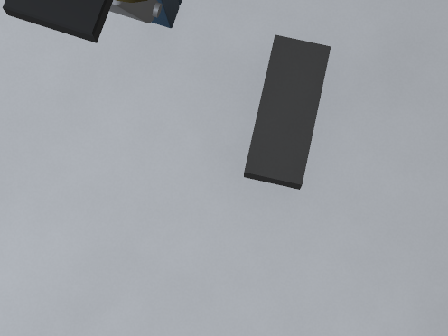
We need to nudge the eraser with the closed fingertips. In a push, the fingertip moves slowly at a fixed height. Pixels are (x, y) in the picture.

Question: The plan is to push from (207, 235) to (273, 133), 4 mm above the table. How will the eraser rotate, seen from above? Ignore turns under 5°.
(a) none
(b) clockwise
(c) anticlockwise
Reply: a
